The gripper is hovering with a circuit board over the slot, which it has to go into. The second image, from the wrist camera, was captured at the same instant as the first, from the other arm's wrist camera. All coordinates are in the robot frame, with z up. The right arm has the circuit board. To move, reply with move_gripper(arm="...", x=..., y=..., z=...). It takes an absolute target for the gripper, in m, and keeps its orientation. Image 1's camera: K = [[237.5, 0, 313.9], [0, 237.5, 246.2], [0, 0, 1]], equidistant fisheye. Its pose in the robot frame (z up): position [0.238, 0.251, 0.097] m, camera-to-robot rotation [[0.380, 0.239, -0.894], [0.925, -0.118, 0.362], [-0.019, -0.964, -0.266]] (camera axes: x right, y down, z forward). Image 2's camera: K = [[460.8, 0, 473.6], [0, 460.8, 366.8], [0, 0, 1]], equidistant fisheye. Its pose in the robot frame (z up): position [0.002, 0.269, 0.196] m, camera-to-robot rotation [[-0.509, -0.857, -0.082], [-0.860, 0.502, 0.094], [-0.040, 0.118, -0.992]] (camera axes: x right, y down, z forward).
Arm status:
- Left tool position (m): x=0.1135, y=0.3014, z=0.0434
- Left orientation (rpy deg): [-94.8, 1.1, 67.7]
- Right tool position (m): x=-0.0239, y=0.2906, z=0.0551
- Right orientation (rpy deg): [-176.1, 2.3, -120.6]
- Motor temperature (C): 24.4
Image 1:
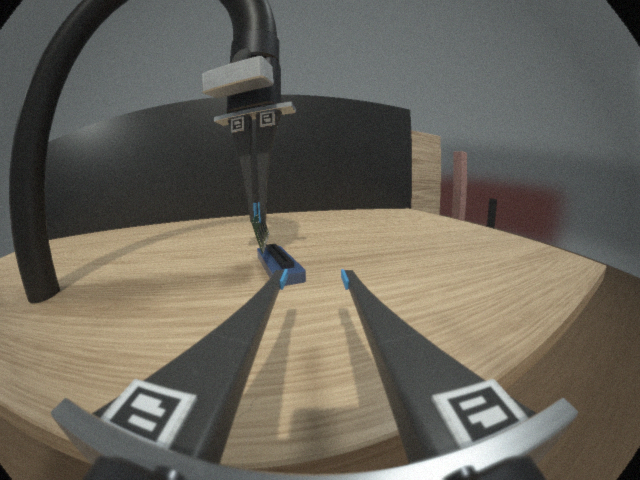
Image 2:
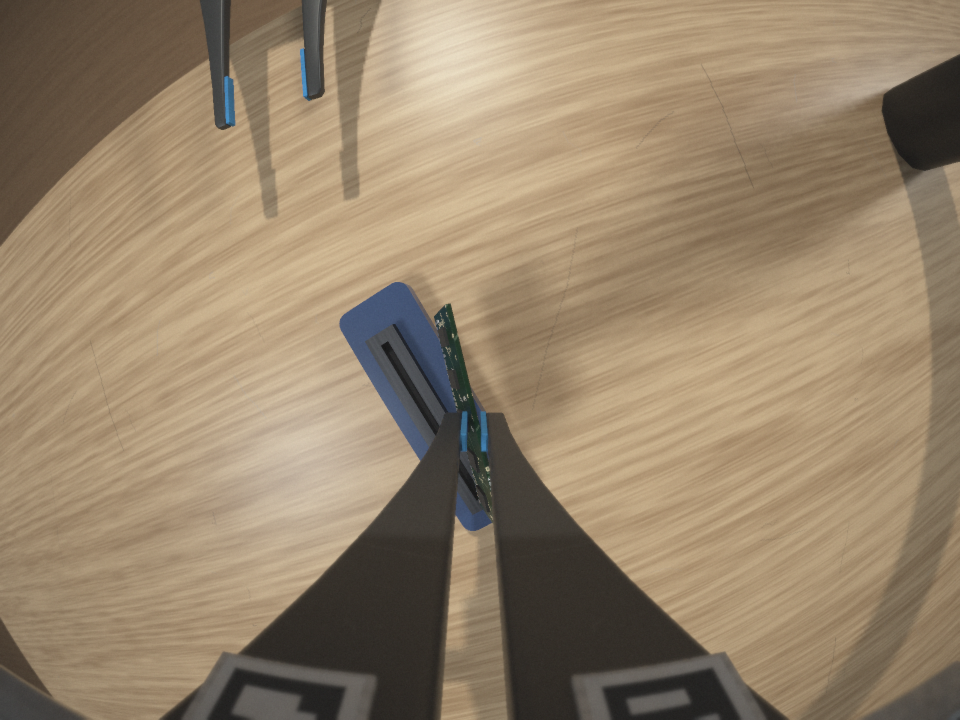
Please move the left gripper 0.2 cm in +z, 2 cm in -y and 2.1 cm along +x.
move_gripper(arm="left", x=0.1345, y=0.2814, z=0.0454)
